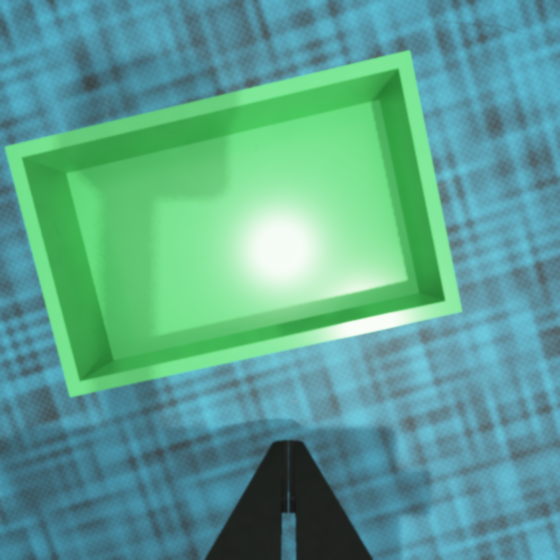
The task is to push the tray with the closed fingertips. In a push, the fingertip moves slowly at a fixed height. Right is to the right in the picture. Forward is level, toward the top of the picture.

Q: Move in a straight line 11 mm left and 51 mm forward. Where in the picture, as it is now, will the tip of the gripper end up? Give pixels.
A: (254, 293)

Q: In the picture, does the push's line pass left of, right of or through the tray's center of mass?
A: Through it

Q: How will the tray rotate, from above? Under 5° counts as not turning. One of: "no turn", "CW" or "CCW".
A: no turn

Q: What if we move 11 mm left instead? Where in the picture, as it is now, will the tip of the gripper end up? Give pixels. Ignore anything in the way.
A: (255, 446)

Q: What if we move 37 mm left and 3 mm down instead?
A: (180, 441)
